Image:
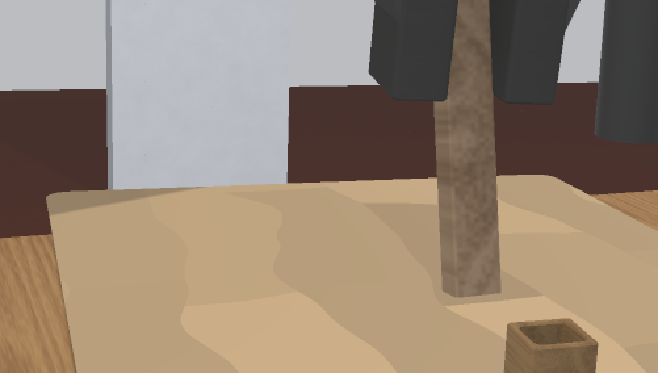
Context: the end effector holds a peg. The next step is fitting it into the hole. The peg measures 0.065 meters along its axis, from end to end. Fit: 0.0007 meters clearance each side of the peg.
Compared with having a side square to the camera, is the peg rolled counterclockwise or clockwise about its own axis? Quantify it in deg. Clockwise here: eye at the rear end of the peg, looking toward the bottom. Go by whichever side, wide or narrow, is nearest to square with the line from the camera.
counterclockwise, 19°
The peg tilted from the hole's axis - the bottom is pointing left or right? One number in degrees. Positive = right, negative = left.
6
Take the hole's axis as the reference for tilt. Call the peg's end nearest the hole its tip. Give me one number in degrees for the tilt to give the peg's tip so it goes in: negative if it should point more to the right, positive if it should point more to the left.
+6°
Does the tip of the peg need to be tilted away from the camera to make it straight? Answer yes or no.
yes
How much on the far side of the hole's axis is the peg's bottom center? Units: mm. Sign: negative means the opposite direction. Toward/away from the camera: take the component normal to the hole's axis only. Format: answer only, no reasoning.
-1.8
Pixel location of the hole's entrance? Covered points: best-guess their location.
(552, 332)
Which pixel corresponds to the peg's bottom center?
(471, 291)
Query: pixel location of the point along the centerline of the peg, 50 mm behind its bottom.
(460, 42)
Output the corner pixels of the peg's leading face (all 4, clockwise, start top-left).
(441, 290), (485, 285), (502, 292), (456, 298)
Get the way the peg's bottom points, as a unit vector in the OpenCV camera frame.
[0.04, 1.00, 0.07]
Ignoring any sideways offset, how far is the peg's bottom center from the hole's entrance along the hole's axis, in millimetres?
8.1 mm
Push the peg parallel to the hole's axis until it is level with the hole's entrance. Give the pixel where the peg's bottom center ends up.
(469, 329)
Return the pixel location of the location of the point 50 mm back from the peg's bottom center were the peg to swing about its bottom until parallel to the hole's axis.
(486, 43)
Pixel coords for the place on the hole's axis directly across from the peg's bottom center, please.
(555, 294)
